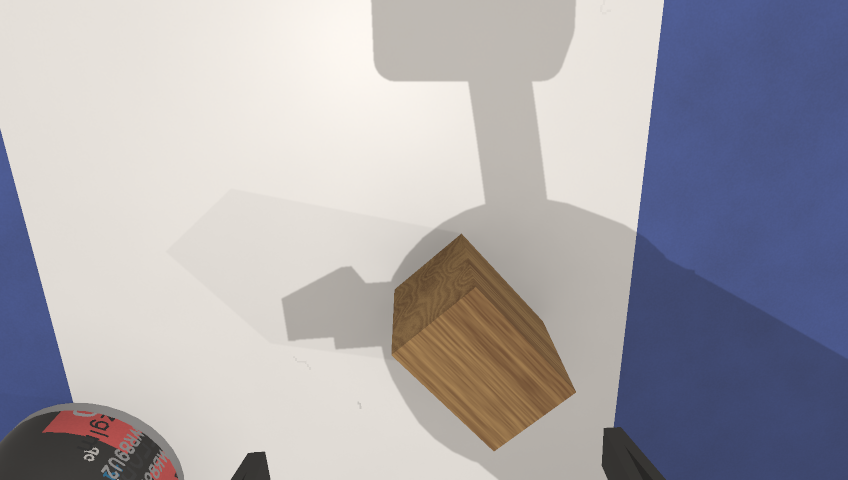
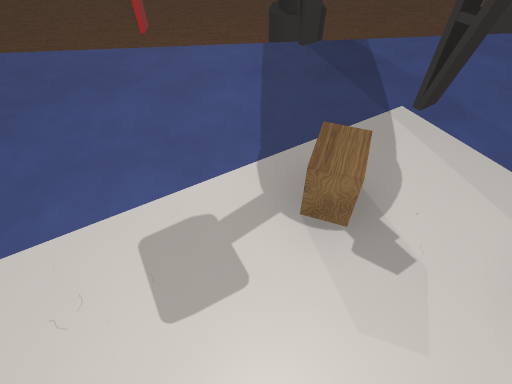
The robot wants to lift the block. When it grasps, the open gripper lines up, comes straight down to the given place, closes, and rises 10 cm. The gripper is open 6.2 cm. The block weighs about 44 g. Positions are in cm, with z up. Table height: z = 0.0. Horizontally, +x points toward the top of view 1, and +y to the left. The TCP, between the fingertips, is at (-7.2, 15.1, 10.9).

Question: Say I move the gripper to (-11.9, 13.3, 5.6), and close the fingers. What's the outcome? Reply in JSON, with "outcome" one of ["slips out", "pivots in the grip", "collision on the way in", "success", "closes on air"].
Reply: {"outcome": "closes on air"}

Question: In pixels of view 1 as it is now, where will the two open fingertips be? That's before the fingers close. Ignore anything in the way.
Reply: (383, 465) and (589, 451)
